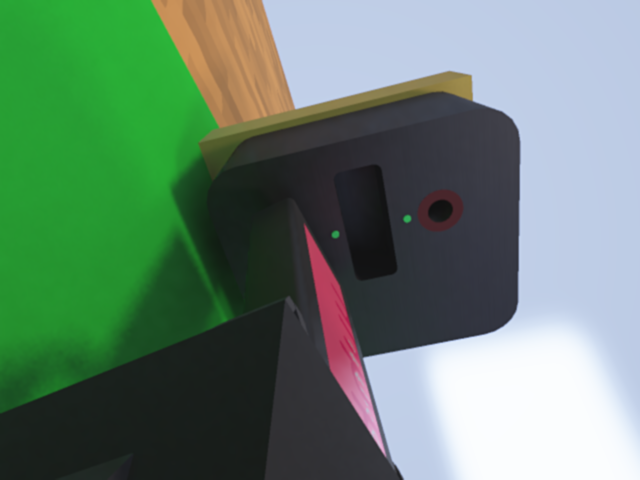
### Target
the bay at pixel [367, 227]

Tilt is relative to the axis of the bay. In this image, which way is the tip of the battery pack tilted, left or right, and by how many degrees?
Left, 5 degrees
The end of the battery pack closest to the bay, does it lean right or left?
It leans left.
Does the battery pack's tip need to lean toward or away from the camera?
It needs to lean away from the camera.
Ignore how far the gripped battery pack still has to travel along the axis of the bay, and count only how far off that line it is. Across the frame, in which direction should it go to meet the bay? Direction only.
right
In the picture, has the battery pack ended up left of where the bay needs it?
Yes
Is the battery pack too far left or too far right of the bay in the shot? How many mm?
Left, 19.1 mm
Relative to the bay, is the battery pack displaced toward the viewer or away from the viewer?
Away from the viewer
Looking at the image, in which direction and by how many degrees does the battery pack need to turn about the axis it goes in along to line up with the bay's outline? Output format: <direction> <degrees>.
clockwise 12
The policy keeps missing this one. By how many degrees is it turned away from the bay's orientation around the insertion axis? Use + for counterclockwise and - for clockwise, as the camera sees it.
12°
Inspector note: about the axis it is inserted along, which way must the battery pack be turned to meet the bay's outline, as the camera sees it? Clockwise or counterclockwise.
clockwise
